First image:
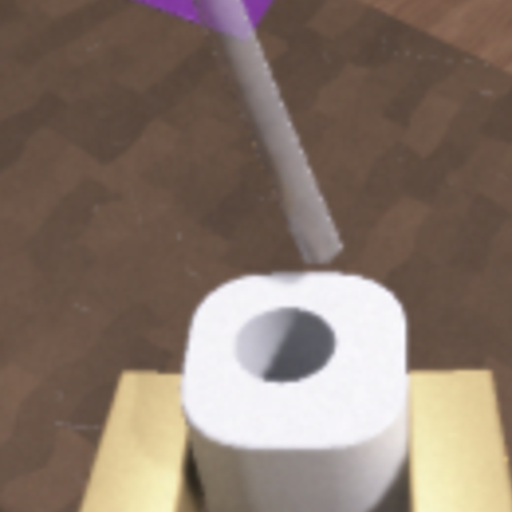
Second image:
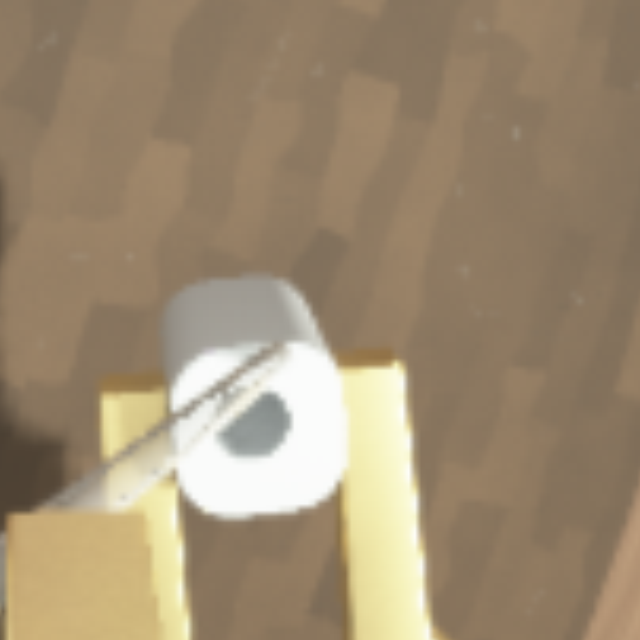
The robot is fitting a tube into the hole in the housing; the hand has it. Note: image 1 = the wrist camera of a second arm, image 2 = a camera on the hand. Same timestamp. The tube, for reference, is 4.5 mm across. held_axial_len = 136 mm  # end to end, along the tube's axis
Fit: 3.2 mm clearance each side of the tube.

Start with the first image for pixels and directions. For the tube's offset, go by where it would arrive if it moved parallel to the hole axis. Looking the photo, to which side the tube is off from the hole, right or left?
Right
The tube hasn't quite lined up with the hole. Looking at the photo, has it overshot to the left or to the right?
It has overshot to the right.
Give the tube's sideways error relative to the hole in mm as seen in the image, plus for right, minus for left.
+5 mm
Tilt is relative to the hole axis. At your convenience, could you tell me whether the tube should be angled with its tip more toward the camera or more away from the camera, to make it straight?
Away
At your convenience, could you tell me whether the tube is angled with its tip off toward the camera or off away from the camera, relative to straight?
Toward
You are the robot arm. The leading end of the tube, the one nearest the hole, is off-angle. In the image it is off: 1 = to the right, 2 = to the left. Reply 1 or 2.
1
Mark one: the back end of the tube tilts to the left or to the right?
left
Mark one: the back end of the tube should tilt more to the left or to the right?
right
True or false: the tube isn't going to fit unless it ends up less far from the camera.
True
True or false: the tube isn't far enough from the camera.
False
